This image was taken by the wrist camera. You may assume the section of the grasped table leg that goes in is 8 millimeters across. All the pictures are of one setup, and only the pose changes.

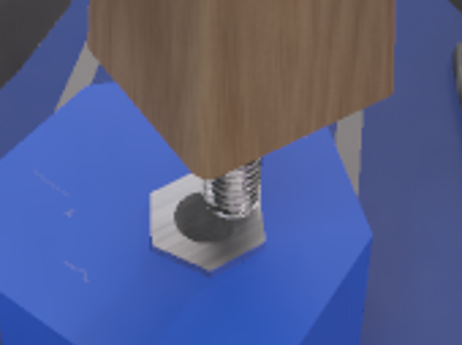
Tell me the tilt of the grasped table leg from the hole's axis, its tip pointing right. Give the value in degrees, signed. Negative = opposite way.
-1
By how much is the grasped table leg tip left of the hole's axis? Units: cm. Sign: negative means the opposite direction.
-0.33
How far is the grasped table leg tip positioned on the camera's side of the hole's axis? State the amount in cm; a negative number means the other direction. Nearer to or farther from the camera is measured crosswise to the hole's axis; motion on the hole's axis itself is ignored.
-0.22
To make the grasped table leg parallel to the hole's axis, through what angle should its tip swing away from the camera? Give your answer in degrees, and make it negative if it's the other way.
1
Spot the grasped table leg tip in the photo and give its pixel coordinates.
(231, 197)
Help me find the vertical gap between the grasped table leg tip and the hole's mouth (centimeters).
0.13 cm

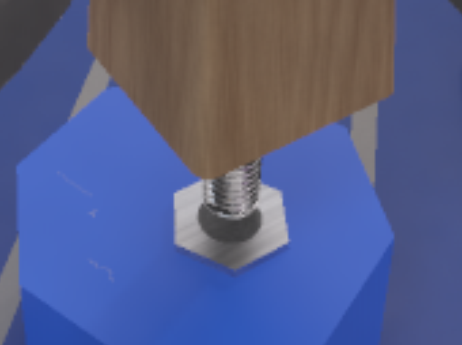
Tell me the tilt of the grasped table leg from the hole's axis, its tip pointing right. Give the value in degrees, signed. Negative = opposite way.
0
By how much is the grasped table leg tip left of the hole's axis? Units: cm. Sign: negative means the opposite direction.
-0.01
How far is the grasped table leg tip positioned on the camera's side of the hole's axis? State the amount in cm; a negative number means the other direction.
-0.13
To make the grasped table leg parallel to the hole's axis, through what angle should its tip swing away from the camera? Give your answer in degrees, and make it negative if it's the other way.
0
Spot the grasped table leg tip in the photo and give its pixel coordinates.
(231, 197)
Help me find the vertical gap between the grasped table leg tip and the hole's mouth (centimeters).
0.23 cm

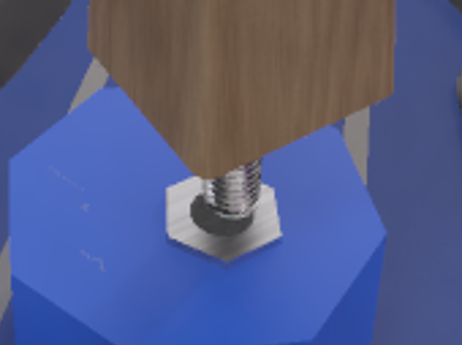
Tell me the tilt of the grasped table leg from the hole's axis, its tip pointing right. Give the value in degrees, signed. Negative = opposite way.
1
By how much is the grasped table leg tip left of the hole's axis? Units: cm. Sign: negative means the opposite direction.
-0.11
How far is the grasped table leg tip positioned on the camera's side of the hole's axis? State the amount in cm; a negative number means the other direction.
-0.11
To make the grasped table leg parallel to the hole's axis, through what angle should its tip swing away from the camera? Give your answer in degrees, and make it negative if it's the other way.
-3
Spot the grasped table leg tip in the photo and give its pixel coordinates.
(231, 197)
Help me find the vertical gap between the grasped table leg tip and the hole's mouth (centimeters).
0.15 cm

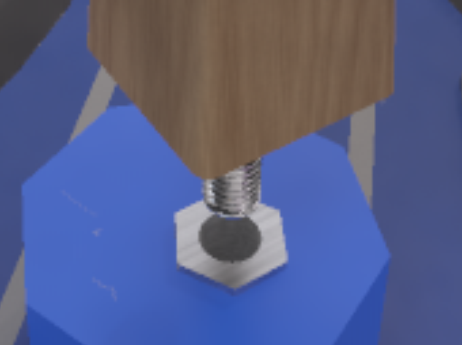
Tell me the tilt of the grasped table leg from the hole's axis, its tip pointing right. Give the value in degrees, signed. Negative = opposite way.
0
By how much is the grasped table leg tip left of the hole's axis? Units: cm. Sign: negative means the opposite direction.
0.00
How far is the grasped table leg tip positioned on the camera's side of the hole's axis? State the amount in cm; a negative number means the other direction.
0.00
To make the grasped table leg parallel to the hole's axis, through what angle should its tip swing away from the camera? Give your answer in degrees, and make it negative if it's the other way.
0
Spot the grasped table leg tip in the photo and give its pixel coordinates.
(231, 197)
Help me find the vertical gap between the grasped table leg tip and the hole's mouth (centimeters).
0.75 cm

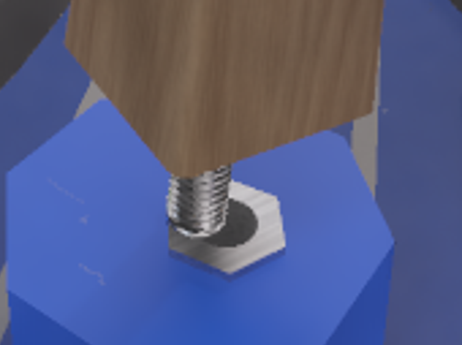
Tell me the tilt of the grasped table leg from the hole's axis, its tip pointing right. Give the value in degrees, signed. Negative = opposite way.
-6
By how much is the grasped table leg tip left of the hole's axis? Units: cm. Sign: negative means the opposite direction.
0.39
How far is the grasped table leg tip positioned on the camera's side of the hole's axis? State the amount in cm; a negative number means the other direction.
-0.02
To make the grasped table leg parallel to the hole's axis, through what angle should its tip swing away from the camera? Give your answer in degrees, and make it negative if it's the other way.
0
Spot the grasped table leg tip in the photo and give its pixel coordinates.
(195, 216)
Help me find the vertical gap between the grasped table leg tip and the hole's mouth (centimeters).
0.05 cm

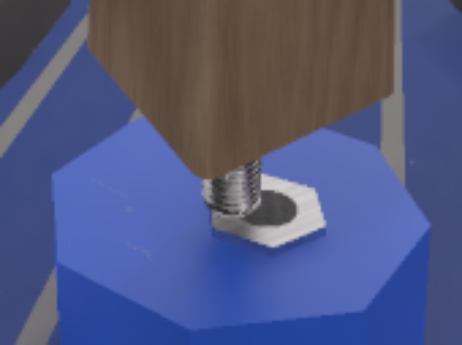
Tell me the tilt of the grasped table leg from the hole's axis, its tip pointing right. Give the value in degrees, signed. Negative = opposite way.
-1
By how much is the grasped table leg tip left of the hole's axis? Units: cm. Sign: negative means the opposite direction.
0.47
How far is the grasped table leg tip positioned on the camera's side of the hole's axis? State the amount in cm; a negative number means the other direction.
0.09
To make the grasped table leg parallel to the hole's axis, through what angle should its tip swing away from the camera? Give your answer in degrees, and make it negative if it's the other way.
-14
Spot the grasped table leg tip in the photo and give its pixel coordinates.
(231, 197)
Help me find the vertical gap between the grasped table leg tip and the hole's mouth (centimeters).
0.19 cm
